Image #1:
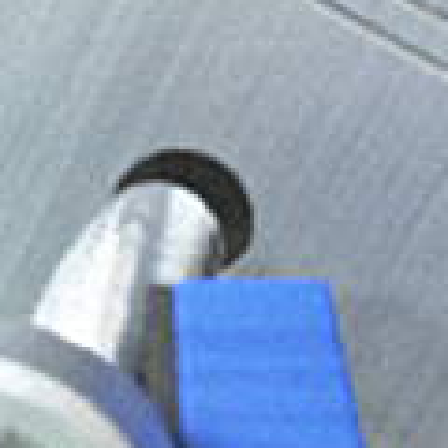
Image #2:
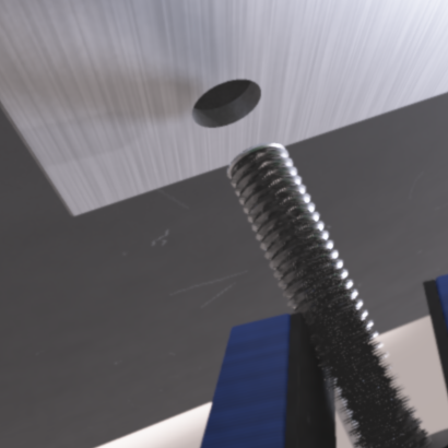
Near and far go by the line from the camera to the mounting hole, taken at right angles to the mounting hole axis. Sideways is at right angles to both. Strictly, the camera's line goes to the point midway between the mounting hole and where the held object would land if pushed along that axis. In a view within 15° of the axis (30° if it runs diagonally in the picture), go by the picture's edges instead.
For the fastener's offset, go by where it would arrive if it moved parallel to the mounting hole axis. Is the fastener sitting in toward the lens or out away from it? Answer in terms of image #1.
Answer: in
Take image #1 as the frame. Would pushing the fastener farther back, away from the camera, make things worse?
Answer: No
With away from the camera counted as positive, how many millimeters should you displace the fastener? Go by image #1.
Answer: 0.6 mm
